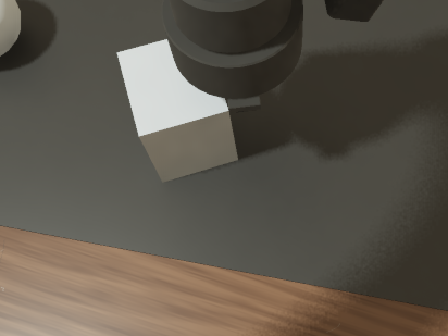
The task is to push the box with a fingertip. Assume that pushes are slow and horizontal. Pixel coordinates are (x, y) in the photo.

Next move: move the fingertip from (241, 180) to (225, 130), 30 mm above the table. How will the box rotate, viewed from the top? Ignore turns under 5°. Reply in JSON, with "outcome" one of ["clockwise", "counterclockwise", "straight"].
{"outcome": "counterclockwise"}
